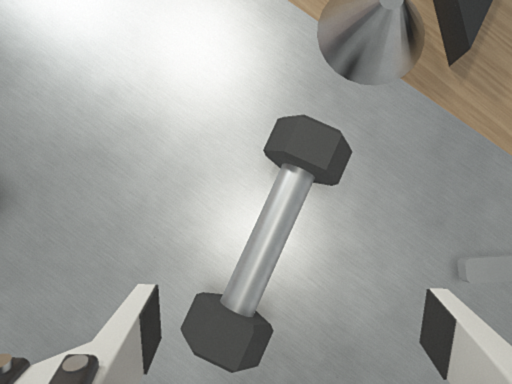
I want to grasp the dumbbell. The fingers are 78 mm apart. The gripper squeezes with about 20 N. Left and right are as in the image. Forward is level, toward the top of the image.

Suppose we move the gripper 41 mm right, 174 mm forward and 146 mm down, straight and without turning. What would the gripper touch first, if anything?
The steel cone
